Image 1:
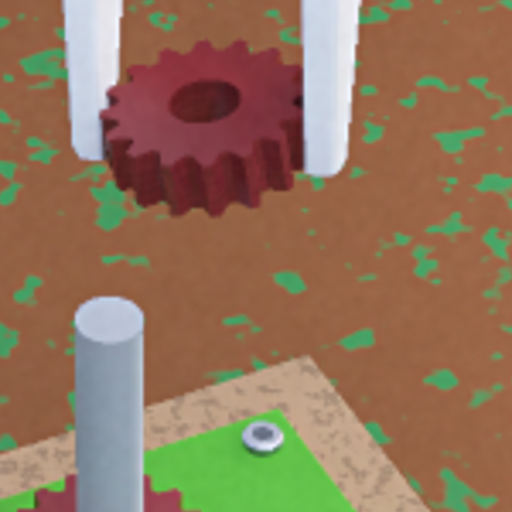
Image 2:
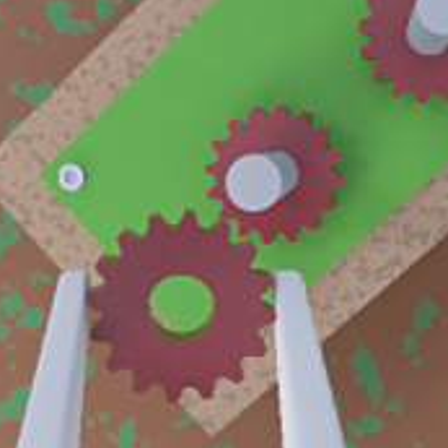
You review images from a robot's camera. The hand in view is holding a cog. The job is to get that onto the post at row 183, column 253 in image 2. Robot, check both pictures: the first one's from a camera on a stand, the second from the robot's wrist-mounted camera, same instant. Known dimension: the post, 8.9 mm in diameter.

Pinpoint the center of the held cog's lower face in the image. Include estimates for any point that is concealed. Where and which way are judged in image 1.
[213, 152]
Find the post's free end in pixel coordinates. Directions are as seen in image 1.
[109, 319]
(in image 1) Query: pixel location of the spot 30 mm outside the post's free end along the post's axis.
[109, 139]
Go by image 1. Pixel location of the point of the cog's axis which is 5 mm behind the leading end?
[208, 121]
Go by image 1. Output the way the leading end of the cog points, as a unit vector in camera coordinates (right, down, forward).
[0.19, 0.86, 0.48]
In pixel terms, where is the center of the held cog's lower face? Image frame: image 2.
[181, 300]
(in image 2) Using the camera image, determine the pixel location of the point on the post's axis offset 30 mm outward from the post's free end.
[231, 191]
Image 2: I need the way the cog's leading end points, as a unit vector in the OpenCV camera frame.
[0.00, -0.16, 0.99]
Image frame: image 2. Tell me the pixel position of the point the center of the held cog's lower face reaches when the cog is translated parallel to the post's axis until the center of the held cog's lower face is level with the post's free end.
[197, 286]
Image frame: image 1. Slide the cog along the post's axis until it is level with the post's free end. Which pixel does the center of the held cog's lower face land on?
[211, 252]
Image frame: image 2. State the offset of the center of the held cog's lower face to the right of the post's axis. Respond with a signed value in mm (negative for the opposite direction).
-9
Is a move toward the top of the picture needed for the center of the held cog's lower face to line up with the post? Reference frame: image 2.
Yes
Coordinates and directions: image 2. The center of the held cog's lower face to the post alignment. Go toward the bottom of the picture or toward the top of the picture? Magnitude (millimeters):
Up, 17 mm
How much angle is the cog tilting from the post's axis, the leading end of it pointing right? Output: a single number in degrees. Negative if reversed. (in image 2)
-9
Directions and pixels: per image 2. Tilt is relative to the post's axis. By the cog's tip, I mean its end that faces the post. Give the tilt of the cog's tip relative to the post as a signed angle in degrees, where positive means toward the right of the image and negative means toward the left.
-9°
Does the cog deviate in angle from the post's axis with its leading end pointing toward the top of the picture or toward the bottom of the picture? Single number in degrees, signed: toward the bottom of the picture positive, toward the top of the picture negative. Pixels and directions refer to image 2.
0
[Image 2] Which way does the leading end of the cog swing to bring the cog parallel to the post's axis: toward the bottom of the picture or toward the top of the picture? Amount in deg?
0°
